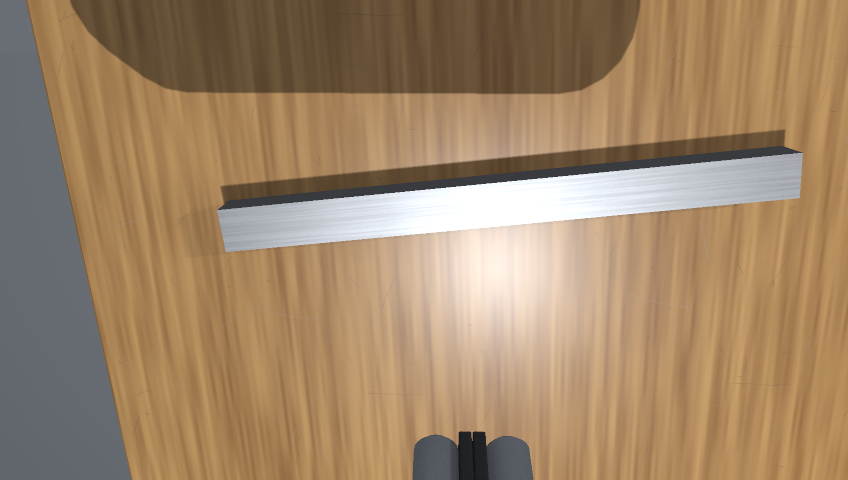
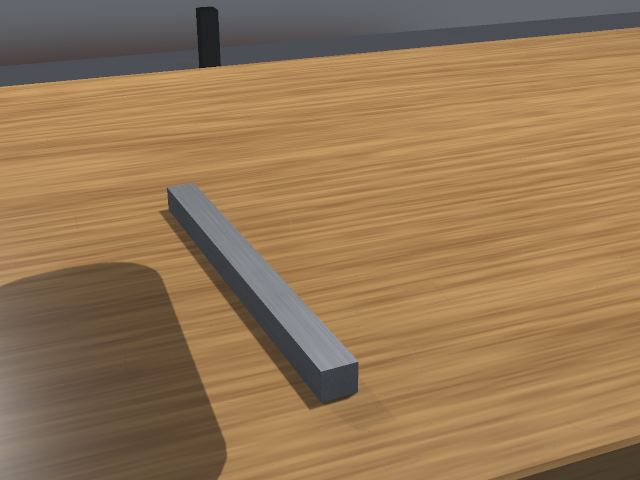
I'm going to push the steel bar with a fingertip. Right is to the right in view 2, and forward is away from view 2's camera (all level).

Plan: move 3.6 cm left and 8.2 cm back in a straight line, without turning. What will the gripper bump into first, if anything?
Nothing
